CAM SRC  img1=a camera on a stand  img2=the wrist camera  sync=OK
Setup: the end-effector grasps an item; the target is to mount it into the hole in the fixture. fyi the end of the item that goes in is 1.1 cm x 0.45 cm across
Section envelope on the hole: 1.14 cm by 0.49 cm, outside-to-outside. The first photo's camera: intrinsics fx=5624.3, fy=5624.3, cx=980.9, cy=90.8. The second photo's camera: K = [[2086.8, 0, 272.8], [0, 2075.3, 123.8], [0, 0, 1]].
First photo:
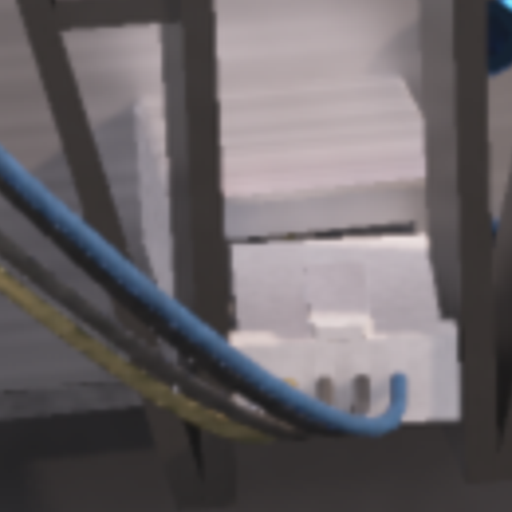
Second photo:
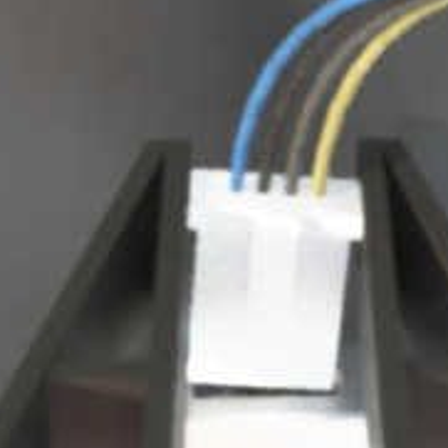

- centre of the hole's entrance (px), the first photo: (318, 270)
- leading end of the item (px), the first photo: (329, 274)
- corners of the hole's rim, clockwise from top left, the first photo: (216, 240), (415, 220), (419, 301), (221, 321)
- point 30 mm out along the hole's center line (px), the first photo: (394, 461)
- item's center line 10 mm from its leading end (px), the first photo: (338, 341)
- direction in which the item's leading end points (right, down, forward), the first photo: [-0.15, -0.34, 0.93]
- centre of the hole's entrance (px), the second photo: (266, 377)
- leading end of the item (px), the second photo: (258, 369)
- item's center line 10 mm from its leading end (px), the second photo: (269, 261)
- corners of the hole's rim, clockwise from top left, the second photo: (192, 359), (338, 356), (341, 395), (191, 398)
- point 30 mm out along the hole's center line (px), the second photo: (262, 35)
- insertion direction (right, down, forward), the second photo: [0.01, 0.86, 0.51]
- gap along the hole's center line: 1 mm
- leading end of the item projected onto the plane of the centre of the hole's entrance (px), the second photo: (258, 376)
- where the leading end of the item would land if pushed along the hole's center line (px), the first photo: (328, 270)
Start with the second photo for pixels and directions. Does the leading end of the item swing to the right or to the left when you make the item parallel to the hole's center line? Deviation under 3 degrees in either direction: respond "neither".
right
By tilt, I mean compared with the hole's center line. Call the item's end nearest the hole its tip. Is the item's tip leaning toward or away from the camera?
It's leaning toward the camera.
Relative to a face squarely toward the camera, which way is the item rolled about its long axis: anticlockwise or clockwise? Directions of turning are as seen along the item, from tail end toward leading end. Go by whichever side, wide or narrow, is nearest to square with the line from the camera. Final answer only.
anticlockwise
